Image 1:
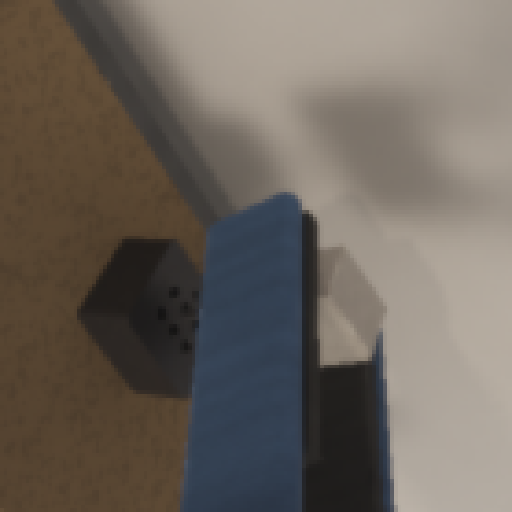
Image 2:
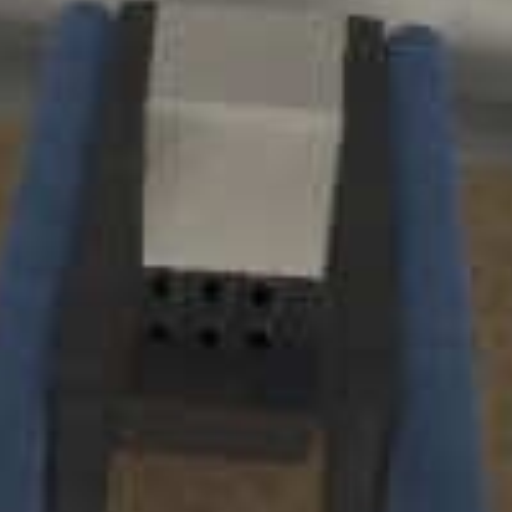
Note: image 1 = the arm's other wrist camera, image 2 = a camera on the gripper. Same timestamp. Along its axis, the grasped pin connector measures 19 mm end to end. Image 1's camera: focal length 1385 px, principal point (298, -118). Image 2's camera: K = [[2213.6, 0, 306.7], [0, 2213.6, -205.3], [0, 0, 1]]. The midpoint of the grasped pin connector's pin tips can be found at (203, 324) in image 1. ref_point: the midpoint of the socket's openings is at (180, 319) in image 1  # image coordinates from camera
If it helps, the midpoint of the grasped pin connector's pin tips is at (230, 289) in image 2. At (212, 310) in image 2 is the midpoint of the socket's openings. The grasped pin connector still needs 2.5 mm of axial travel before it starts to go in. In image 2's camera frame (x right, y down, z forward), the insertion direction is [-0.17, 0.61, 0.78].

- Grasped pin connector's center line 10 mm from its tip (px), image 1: (284, 312)
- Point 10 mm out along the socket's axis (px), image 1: (260, 326)
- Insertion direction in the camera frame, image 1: [-0.81, 0.11, 0.57]
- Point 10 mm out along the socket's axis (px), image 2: (240, 222)
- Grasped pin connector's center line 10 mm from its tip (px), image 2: (239, 171)
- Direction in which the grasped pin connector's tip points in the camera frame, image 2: [-0.07, 0.72, 0.69]
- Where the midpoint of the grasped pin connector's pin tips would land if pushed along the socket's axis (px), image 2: (224, 310)
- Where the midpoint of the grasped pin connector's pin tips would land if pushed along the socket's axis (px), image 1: (184, 322)
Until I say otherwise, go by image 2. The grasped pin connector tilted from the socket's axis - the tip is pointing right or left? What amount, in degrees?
8° right
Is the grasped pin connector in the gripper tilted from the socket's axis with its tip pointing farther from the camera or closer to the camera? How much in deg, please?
6° closer
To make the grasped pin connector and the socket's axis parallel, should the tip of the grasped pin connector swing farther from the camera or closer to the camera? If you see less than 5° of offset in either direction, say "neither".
Farther
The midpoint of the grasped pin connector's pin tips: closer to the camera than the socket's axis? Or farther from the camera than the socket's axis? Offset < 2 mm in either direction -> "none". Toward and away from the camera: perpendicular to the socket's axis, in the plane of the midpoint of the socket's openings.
none
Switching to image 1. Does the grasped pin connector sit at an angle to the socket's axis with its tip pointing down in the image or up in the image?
Down
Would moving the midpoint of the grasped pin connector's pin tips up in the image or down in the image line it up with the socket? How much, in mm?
0 mm
